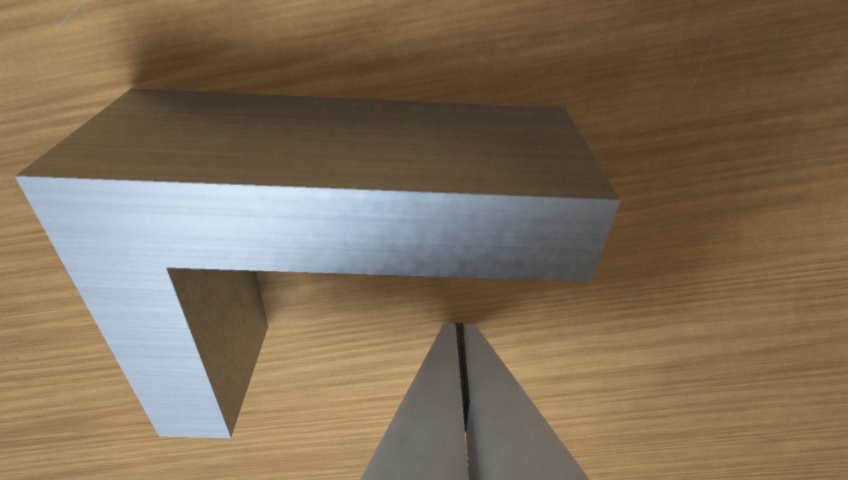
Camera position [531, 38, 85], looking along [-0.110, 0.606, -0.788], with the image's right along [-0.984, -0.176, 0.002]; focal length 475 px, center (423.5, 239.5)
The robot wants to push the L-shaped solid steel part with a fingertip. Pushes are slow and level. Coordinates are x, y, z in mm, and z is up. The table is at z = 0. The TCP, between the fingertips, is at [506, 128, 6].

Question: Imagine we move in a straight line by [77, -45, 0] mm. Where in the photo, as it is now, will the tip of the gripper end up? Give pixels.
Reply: [91, 123]

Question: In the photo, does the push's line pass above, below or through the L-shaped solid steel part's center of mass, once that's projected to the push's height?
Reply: Below it

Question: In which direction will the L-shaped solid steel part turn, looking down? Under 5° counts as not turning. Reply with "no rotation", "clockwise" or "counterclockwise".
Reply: clockwise
